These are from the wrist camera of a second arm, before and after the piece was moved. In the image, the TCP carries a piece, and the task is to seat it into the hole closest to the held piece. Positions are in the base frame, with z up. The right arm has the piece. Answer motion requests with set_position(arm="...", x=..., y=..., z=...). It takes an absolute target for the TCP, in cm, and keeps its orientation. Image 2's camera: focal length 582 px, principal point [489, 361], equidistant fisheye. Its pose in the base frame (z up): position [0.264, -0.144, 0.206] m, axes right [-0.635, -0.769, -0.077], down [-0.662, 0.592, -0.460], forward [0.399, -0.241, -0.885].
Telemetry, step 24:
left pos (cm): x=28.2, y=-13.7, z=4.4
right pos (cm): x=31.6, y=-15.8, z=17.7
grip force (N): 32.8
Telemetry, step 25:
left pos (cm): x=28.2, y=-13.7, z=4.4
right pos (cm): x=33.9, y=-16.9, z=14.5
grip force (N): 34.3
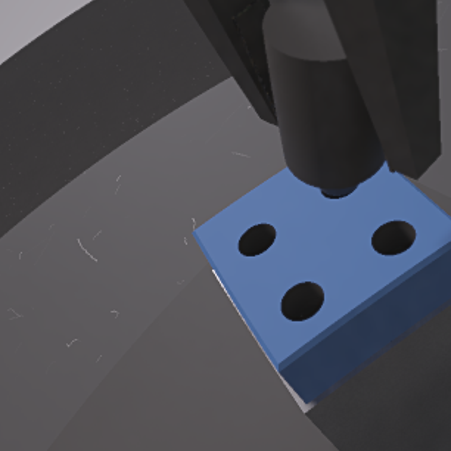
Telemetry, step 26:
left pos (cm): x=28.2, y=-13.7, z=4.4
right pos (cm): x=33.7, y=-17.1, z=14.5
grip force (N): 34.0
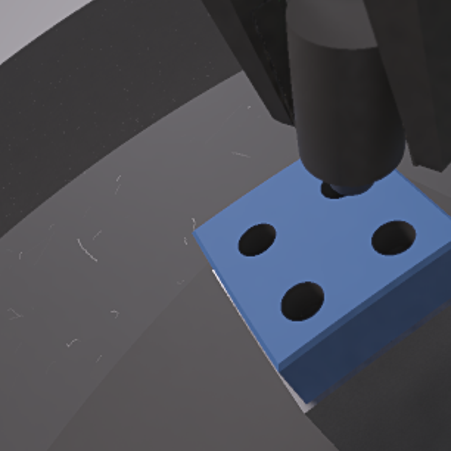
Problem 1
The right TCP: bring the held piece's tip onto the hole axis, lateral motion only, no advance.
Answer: set_position(arm="right", x=33.9, y=-17.6, z=14.5)
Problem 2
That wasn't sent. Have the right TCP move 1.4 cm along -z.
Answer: set_position(arm="right", x=33.7, y=-17.1, z=13.1)
